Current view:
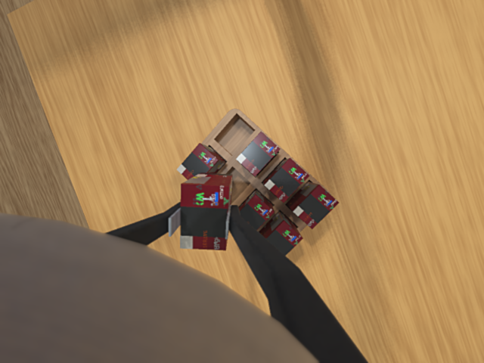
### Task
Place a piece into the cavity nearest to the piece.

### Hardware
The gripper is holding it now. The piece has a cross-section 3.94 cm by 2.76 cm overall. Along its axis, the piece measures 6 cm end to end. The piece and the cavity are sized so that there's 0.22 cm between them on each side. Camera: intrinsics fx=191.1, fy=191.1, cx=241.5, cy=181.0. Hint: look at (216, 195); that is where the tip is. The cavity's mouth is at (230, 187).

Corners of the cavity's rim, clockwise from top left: (232, 166), (250, 183), (228, 207), (210, 190)
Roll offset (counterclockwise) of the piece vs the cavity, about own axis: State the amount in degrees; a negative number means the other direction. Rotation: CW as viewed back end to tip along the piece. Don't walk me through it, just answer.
39.0
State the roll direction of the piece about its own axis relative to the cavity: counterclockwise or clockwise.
Counterclockwise
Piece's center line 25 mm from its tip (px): (212, 202)
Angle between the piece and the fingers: 0.0°
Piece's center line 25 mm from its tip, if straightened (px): (208, 199)
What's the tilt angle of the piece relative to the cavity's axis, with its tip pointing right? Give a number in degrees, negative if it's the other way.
-6.1
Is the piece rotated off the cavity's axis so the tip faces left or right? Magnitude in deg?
6.1° left
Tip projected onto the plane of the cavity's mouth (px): (229, 187)
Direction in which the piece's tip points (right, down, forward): [-0.02, -0.15, 0.99]
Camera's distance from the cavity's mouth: 24.8 cm
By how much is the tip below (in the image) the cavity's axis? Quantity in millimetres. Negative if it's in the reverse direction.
0.3
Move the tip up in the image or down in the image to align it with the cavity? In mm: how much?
0.3 mm up
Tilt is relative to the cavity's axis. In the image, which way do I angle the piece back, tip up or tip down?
Tip down
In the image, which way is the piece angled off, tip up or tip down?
Tip up
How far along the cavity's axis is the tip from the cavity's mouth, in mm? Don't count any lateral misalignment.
Unclear from nearly end-on: probably 57 to 83 mm. A look from the side would settle it.
